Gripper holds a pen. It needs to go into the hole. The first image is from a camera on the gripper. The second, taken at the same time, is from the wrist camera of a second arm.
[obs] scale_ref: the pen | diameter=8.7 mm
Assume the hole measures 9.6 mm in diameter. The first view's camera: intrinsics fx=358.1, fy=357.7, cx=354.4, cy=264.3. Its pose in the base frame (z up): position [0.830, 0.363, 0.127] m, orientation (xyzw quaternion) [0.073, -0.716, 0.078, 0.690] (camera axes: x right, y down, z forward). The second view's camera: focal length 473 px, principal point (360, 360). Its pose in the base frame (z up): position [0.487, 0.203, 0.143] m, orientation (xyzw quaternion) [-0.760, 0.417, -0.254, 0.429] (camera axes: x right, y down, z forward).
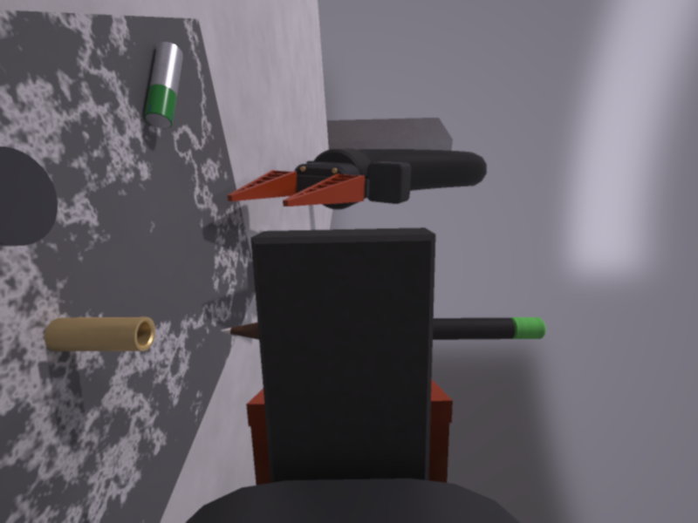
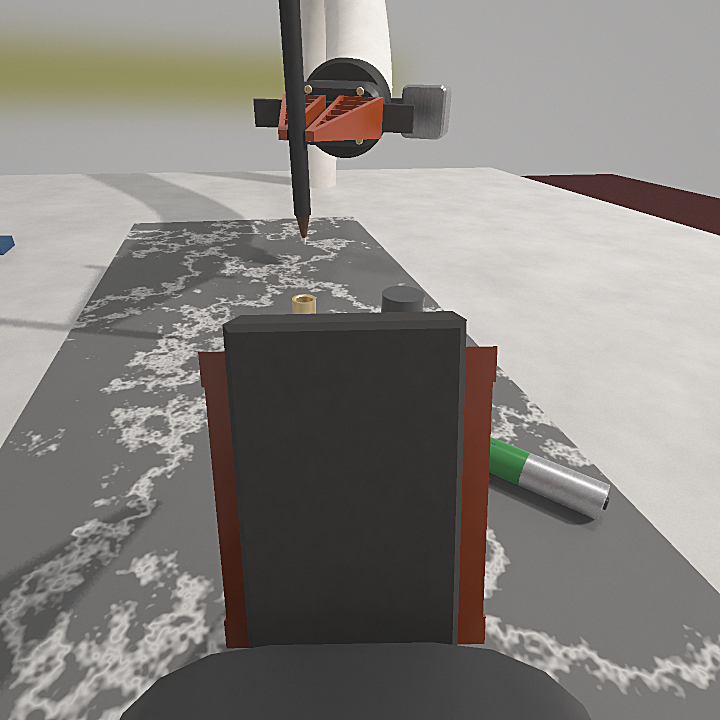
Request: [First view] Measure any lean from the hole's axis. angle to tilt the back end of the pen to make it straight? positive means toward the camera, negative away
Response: +3°
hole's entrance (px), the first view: (145, 333)
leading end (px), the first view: (221, 331)
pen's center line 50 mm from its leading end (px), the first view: (345, 329)
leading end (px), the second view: (304, 244)
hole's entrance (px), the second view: (303, 298)
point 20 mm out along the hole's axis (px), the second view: (302, 264)
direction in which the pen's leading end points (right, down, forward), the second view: [0.00, 0.84, 0.55]
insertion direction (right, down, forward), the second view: [-0.03, 0.86, 0.50]
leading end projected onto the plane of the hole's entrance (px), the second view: (306, 298)
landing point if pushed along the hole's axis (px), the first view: (144, 331)
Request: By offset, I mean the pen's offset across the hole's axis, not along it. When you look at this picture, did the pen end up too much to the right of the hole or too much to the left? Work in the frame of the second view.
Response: right
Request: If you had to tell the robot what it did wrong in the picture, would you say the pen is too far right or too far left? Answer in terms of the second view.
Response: I'd say it's too far right.
